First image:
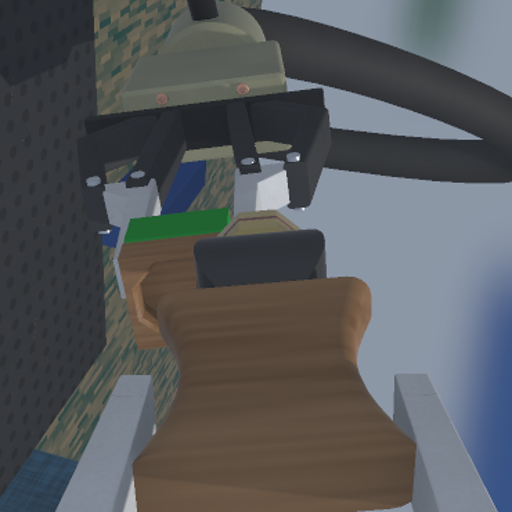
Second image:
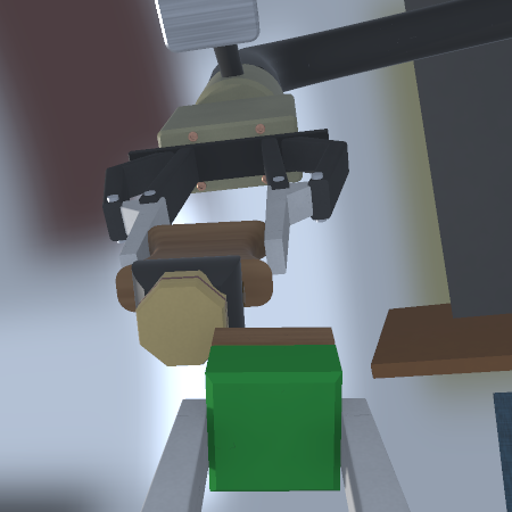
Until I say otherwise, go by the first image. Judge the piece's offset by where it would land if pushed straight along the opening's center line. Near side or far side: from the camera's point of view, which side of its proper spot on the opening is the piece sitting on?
Near side
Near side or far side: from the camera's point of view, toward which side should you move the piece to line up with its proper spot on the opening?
Far side
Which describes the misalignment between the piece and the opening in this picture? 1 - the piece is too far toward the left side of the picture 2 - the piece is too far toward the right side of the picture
2
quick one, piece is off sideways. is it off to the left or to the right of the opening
to the right
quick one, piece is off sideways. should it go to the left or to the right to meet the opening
to the left
